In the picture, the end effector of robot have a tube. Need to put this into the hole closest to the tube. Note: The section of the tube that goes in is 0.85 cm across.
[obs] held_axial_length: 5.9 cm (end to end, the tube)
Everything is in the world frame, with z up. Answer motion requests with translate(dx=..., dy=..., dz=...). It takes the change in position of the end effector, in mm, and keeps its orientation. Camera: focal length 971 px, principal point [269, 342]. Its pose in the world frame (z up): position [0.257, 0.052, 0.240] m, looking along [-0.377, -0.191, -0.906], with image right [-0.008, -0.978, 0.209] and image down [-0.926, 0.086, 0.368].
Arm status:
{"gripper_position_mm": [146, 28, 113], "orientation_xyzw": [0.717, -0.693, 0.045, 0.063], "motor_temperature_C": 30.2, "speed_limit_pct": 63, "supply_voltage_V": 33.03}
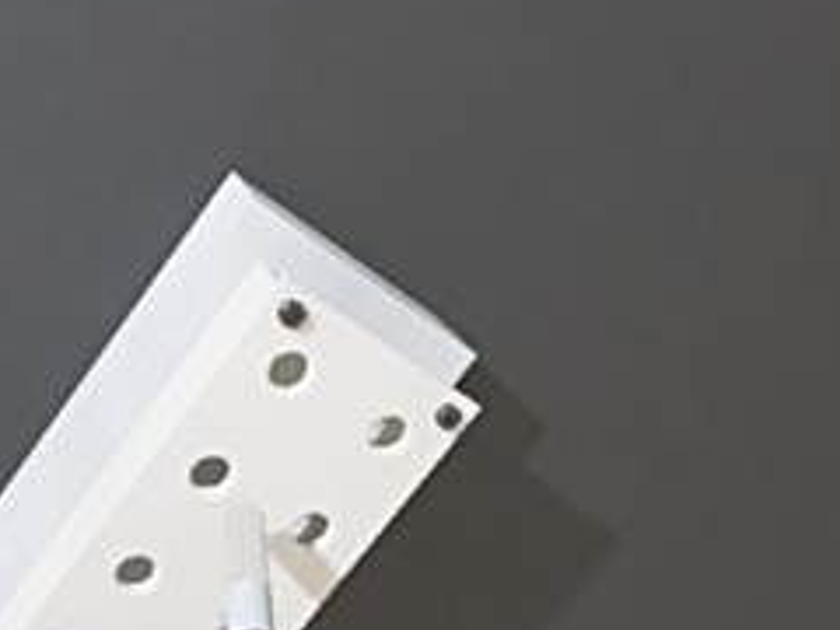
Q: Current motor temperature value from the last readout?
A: 30.2 C
